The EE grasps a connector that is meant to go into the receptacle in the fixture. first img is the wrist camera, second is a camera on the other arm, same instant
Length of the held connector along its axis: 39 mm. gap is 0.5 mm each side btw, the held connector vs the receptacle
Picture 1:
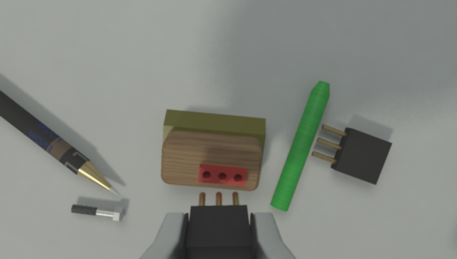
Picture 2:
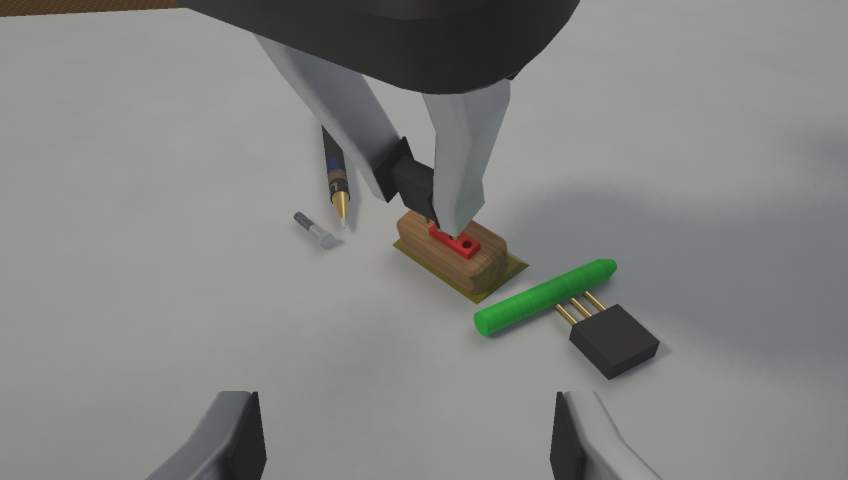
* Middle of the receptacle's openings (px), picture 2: (453, 235)
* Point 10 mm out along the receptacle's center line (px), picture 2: (450, 221)
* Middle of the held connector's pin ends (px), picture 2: (440, 229)
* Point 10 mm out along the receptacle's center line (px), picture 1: (222, 186)
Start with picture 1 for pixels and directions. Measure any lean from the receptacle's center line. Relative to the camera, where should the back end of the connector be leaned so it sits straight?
Toward the camera
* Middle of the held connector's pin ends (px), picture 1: (218, 194)
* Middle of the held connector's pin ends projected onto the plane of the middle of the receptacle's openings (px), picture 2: (443, 241)
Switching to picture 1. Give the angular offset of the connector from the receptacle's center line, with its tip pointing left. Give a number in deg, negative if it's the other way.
2
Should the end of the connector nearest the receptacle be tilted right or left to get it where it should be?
right
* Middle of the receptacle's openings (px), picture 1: (222, 177)
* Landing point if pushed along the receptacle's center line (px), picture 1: (219, 186)
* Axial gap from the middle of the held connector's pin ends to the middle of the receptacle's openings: 8.9 mm
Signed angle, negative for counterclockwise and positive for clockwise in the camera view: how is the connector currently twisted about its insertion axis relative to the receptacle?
-6°
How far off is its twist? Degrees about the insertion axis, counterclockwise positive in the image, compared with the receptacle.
+6
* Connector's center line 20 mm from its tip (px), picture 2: (431, 202)
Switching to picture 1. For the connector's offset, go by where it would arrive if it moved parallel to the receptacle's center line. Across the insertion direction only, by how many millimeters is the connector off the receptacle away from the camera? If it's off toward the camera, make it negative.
+5.2 mm
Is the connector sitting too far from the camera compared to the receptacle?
Yes
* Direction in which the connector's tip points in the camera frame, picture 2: [0.22, 0.53, 0.82]
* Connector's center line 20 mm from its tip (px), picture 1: (219, 222)
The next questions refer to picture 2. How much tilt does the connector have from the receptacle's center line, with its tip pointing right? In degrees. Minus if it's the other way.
4
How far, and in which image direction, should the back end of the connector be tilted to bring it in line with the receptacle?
4° to the right
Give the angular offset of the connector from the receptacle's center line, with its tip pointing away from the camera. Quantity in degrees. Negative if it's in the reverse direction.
6
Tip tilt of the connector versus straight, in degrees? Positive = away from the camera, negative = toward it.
+6°
